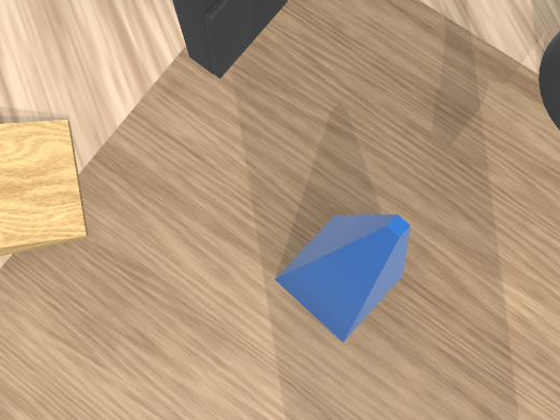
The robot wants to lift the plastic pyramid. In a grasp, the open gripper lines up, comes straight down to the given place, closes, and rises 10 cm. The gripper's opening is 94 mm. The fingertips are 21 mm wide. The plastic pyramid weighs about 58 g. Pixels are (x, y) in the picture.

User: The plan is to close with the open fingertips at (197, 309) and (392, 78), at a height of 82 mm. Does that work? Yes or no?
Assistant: No
